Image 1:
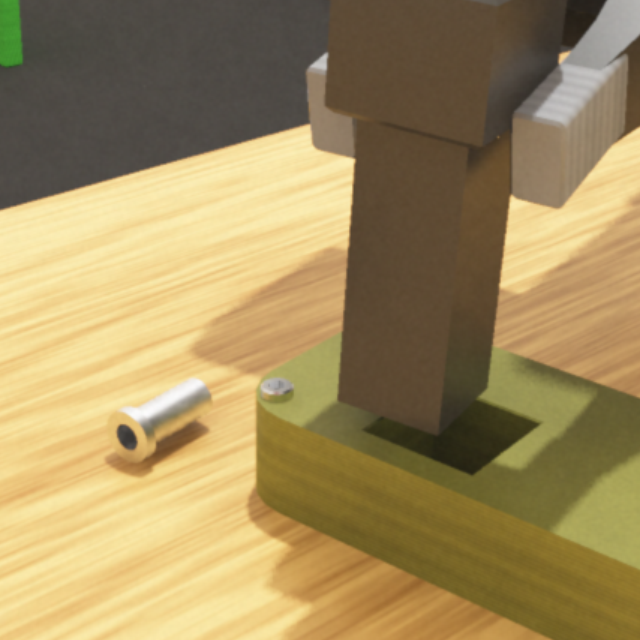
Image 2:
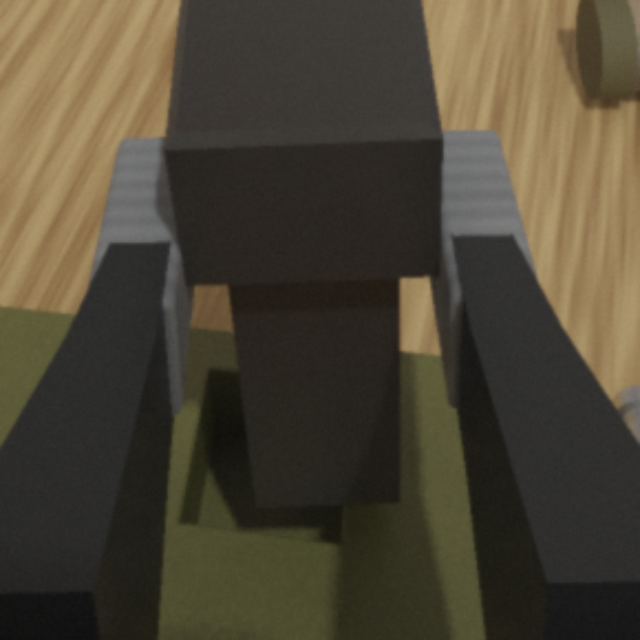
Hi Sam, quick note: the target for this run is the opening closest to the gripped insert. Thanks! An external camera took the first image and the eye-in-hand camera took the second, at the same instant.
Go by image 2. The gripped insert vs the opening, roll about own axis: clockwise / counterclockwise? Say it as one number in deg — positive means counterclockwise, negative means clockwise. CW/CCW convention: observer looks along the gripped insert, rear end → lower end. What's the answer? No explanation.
8

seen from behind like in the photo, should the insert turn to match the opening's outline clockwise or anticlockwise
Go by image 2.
clockwise

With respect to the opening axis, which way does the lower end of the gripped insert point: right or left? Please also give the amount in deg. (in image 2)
Right, 2 degrees

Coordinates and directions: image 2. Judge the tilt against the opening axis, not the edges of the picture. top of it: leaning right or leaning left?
left

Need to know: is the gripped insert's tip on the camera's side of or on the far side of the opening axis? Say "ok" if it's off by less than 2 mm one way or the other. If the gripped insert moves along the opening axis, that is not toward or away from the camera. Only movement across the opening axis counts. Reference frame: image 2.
ok

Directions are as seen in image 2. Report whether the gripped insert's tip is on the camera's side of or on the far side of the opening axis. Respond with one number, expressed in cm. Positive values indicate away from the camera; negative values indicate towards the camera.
0.01
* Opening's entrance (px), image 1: (453,426)
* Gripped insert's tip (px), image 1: (413,394)
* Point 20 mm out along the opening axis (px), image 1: (461,306)
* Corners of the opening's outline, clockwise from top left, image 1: (363,429), (436,382), (541,422), (471,474)
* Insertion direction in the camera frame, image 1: [-0.03, 0.90, 0.43]
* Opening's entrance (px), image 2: (270,449)
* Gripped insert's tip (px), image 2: (325,432)
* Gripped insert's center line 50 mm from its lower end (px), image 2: (308,156)
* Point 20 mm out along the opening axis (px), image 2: (267,355)
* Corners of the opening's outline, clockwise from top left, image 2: (208,367), (353,384), (340,543), (178,521)
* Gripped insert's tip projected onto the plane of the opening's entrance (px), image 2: (325,447)
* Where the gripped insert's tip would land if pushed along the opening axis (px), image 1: (412,413)
